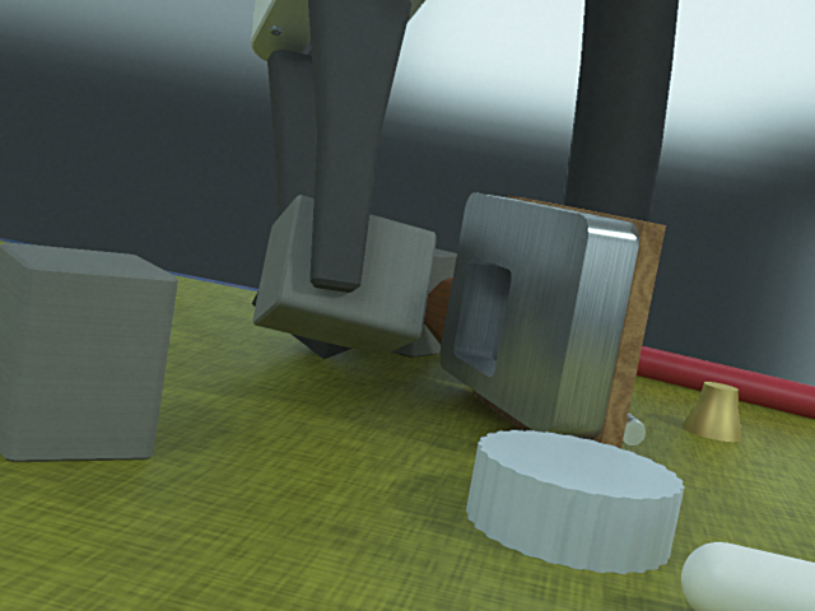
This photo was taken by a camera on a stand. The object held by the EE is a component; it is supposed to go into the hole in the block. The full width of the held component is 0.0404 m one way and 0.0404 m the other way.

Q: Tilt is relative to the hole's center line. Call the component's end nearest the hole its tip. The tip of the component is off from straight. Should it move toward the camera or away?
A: away
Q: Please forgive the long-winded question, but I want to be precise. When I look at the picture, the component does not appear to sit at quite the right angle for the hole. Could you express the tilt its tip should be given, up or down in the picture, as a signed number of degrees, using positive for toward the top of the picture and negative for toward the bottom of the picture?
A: +7°
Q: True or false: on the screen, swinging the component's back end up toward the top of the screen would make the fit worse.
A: True
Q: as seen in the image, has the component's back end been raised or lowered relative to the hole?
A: it's been raised.
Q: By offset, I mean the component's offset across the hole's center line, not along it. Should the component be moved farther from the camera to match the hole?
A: Yes
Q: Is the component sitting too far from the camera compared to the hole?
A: No
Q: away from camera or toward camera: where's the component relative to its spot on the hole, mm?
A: toward camera, 7.8 mm
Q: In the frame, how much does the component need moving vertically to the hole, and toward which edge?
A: 3.8 mm, toward the bottom edge
